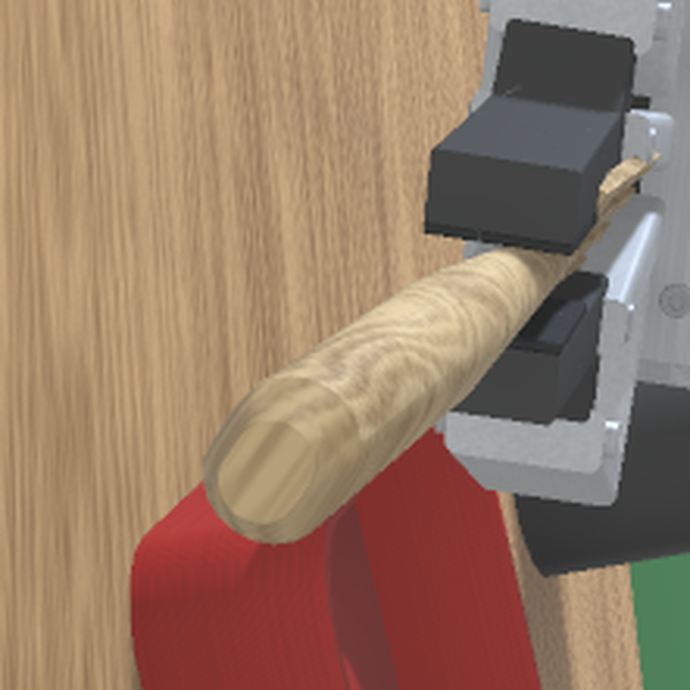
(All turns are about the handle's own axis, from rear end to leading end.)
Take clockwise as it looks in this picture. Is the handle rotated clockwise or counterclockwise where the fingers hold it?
clockwise
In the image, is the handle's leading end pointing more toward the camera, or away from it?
toward
